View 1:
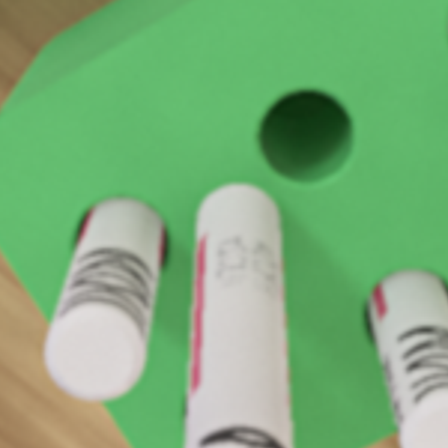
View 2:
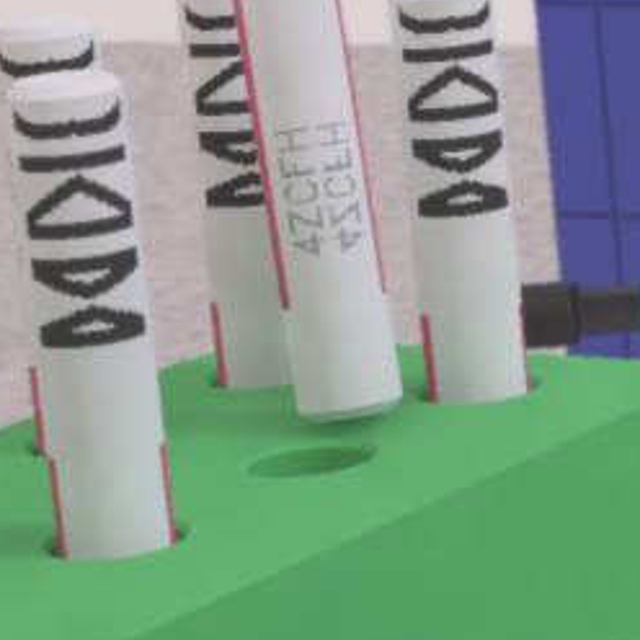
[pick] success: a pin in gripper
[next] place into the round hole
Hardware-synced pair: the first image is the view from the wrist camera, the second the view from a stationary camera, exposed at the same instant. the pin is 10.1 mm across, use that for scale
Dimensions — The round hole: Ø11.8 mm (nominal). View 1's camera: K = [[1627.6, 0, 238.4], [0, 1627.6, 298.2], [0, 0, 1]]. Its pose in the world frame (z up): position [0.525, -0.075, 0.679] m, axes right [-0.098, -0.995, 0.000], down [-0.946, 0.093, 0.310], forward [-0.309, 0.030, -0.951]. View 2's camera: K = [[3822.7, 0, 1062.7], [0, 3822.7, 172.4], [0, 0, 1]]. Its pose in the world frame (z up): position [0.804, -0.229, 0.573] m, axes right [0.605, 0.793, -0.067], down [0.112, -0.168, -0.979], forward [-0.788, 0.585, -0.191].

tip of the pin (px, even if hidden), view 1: [238, 219]
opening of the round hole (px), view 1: [306, 137]
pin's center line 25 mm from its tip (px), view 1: [238, 311]
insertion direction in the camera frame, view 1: [0.00, -0.31, 0.95]
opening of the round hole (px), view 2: [308, 458]
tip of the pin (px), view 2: [352, 414]
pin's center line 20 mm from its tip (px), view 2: [319, 211]
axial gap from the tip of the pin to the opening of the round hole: 1 mm
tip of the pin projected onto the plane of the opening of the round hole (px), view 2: [353, 421]
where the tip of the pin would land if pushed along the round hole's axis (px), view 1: [238, 217]
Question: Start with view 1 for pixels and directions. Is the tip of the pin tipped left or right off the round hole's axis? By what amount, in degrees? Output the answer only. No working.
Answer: 0°
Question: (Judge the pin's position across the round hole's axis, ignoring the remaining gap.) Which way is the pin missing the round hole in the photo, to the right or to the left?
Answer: It's missing it to the left.
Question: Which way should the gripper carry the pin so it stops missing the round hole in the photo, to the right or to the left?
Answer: It should carry it to the right.
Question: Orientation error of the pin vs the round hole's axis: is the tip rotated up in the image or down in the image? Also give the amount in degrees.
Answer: 9° up
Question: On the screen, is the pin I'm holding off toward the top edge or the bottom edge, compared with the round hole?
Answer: bottom
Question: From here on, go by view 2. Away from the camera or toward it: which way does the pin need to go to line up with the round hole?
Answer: toward
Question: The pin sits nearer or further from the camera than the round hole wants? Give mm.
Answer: Further, 12 mm.
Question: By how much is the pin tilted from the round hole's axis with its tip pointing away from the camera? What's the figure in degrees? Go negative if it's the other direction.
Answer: -8
